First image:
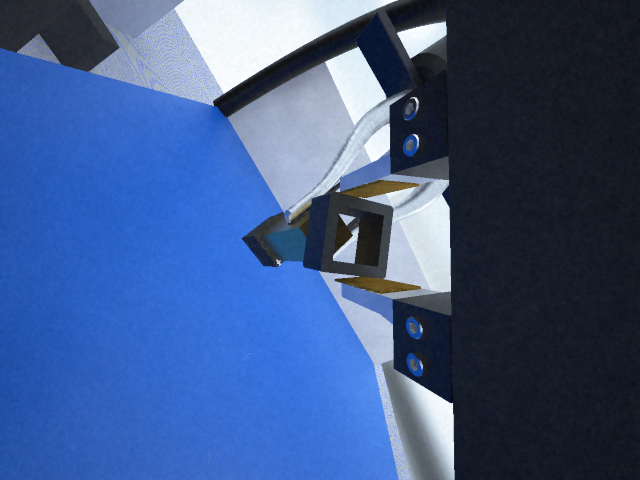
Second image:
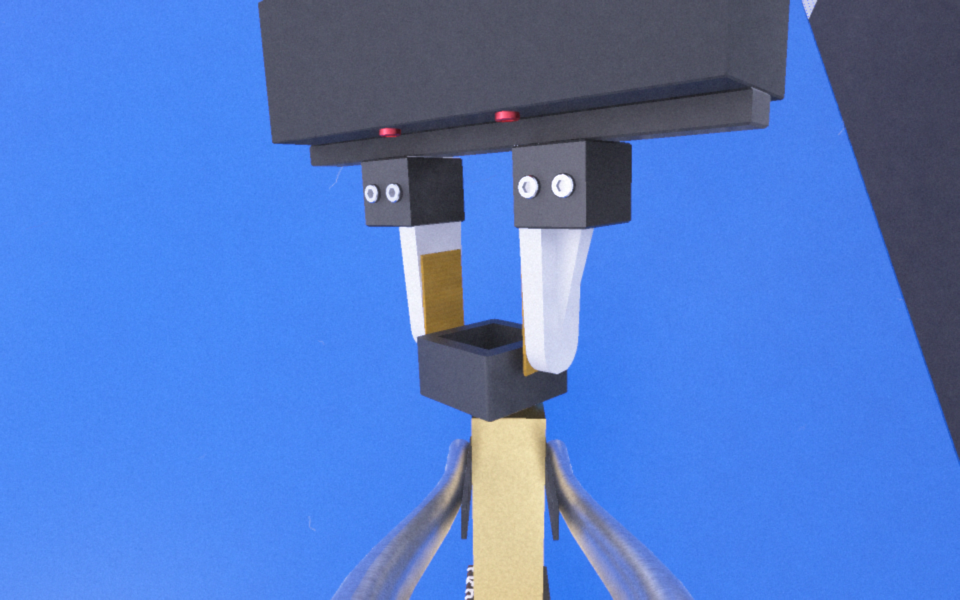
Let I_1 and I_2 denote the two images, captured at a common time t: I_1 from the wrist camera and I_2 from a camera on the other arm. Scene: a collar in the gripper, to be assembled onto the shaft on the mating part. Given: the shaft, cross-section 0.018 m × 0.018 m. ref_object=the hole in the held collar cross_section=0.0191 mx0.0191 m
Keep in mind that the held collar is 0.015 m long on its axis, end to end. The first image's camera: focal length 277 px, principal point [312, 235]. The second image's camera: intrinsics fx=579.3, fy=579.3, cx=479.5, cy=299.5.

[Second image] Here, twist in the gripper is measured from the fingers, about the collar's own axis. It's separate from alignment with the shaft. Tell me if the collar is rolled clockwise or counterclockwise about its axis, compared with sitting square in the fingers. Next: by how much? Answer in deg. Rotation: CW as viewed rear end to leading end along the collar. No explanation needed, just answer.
Clockwise, 10 degrees
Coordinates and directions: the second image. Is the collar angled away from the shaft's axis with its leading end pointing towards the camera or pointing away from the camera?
Towards
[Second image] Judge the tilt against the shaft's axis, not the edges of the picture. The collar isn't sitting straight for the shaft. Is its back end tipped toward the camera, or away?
Away
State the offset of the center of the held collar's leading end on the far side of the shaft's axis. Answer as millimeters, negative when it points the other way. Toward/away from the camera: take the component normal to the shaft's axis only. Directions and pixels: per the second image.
-1
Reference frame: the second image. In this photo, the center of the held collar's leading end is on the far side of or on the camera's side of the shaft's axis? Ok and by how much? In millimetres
Camera's side, 1 mm
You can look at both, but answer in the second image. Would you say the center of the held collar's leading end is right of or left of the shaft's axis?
Left
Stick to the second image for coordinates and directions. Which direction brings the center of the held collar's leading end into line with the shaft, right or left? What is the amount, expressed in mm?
Right, 4 mm
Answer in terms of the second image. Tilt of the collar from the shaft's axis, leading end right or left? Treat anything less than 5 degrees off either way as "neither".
neither
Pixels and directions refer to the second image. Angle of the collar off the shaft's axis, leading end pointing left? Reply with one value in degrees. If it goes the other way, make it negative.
-2
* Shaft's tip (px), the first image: [327, 231]
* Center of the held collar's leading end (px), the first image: [337, 237]
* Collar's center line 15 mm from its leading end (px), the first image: [359, 237]
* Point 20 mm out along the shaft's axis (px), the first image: [355, 227]
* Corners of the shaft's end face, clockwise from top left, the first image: [298, 227], [329, 201], [353, 235], [324, 262]
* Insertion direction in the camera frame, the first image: [-0.44, 0.07, 0.90]
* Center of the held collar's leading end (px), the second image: [493, 393]
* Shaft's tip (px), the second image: [508, 403]
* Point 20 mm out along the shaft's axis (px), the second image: [508, 328]
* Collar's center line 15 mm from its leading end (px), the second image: [491, 336]
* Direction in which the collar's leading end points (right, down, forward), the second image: [0.04, 0.98, 0.19]
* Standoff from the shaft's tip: 3 mm
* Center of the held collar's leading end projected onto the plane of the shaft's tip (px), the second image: [493, 404]
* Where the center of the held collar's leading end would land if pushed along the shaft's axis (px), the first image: [333, 237]
